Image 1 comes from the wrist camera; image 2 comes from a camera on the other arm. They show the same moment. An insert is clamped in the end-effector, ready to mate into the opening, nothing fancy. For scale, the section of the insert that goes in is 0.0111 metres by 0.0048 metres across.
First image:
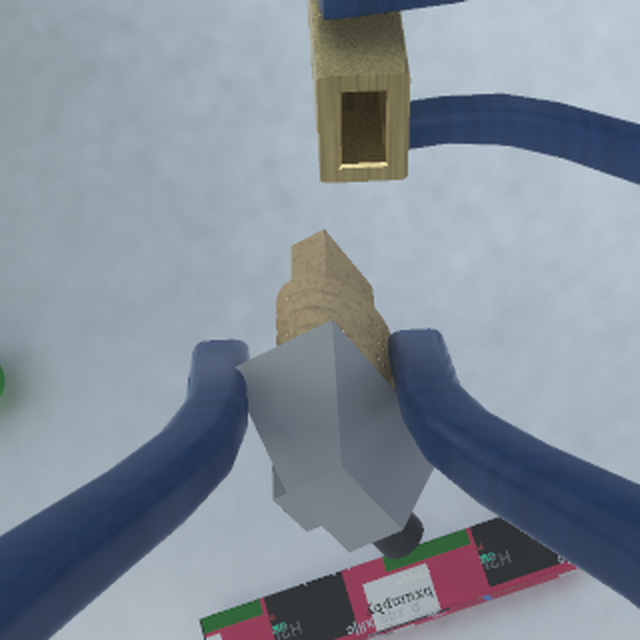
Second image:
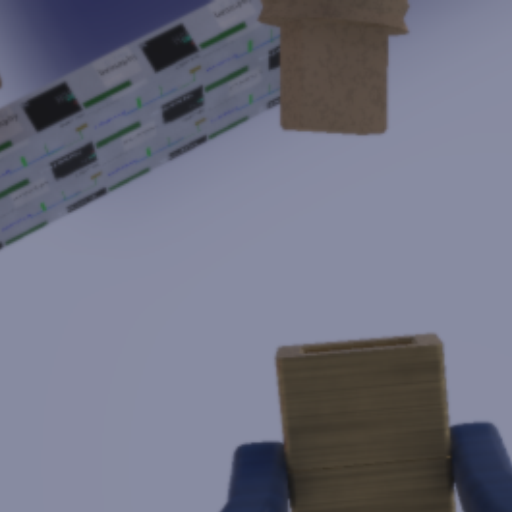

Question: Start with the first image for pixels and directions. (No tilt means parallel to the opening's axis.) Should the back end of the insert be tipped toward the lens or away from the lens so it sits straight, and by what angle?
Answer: Away from the lens, 6°
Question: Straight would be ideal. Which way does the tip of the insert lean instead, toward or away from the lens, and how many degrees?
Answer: Away from the lens, 6°
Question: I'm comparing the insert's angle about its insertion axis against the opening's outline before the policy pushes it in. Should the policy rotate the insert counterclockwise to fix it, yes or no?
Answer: No.
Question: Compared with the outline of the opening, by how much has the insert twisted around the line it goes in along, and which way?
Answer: Anticlockwise, 31°.
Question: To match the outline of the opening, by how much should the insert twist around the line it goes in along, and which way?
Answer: Clockwise, 31°.
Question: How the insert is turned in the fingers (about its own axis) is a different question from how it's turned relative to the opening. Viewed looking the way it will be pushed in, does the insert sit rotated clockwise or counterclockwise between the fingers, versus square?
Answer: counterclockwise
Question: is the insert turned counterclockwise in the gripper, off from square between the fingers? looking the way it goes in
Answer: yes
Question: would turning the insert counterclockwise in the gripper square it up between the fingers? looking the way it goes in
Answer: no
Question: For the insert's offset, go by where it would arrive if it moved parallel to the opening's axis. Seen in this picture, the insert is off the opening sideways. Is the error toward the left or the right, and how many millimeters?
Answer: Toward the left, 6 mm
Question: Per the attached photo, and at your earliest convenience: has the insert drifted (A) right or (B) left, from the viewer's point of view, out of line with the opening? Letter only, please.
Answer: B
